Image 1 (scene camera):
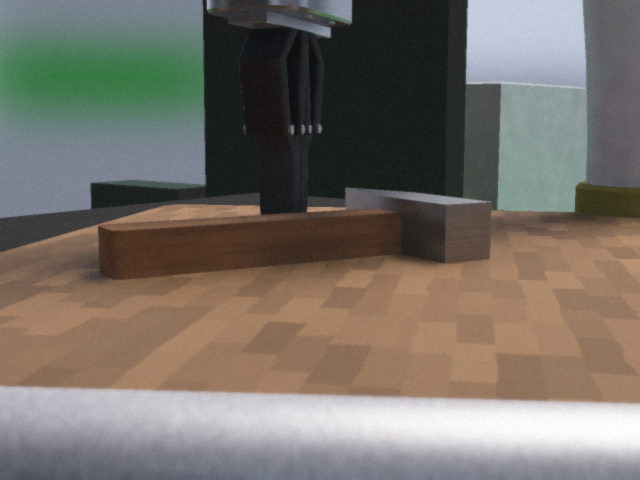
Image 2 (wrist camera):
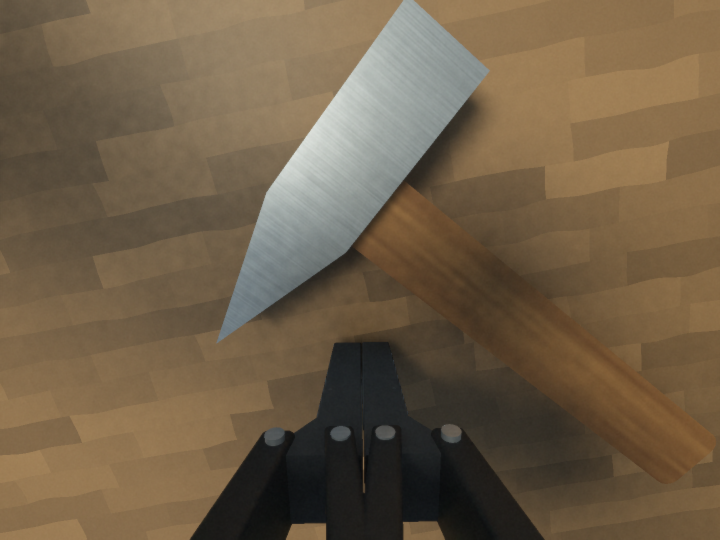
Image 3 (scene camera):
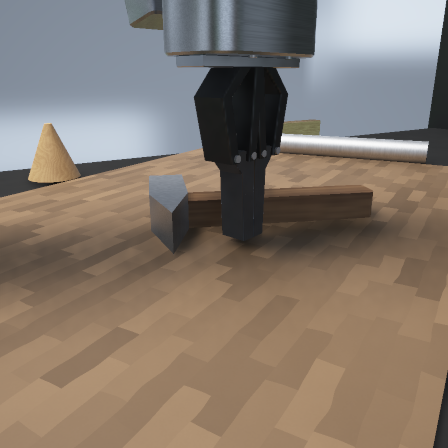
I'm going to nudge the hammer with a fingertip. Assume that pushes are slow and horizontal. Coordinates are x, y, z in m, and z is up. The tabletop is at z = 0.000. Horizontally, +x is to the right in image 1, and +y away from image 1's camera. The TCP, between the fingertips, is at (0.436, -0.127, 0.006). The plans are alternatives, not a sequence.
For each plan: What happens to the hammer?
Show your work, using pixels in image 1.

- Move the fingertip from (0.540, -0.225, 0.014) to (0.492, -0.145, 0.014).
Center of mass: (401, 224)
Path: (519, 243) to (391, 221)
Looking along the push, its line passes 0.001 m left of the center of mass.
That leaves almost no lever to turn it.
Answer: It slides along with almost no turn.

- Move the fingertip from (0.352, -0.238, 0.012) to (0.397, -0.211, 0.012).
Center of mass: (401, 224)
Path: (68, 252) to (188, 243)
The line of the push goes through the center of mass.
That leaves almost no lever to turn it.
Answer: It slides along with almost no turn.

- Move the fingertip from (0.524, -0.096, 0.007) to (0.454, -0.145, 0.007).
Center of mass: (401, 224)
Path: (439, 224) to (316, 235)
Looking along the push, its line passes 0.030 m right of the center of mass.
Pushing on the right turns it counterclockwise.
Answer: It slides, and turns counterclockwise by about 60° (seen from above).
